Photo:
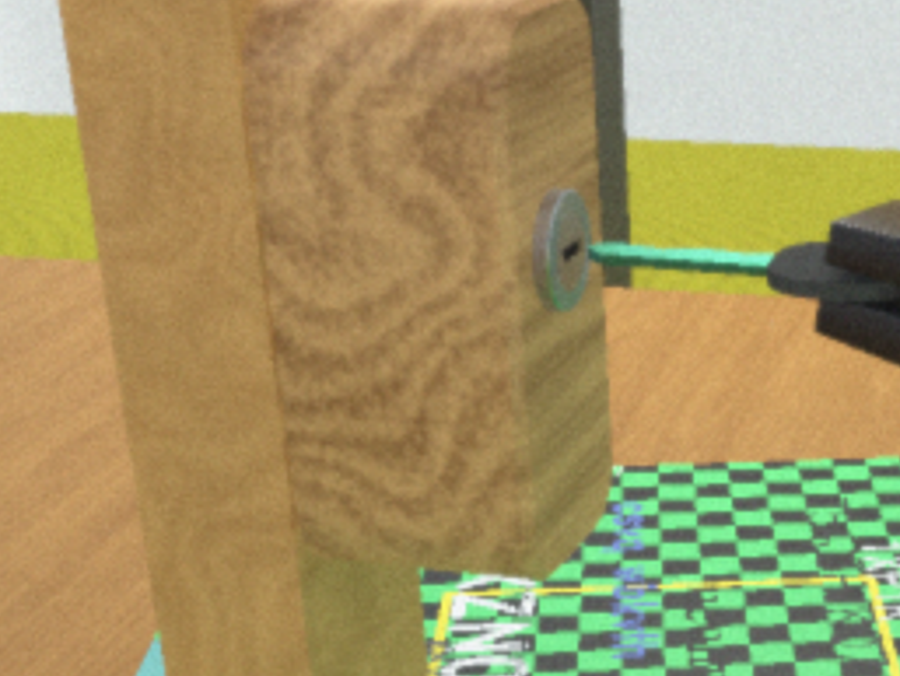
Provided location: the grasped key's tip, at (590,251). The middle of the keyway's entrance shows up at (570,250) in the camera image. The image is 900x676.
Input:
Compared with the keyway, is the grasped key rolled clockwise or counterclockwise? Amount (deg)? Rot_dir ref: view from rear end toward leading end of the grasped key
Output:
Can't tell exactly from this view: probably between 17° clockwise and 20° counterclockwise. A closer look or another angle would help.
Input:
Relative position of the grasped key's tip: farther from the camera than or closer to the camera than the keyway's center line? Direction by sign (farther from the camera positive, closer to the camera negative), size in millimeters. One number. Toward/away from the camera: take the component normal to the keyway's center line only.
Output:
0.1
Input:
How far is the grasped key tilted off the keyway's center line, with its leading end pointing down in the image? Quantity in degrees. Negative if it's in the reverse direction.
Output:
0
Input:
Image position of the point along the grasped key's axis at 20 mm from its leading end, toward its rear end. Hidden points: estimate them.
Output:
(709,260)
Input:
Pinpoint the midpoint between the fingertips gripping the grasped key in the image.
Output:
(855,264)
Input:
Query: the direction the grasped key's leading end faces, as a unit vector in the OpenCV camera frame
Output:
[-0.98, -0.10, 0.19]
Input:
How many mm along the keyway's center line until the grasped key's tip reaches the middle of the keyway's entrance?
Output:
3.2 mm
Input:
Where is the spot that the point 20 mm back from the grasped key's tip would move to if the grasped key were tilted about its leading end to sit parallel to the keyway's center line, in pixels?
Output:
(709,260)
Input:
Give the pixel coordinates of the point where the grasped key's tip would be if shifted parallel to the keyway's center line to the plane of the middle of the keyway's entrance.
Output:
(571,250)
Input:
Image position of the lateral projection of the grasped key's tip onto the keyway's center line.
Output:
(589,252)
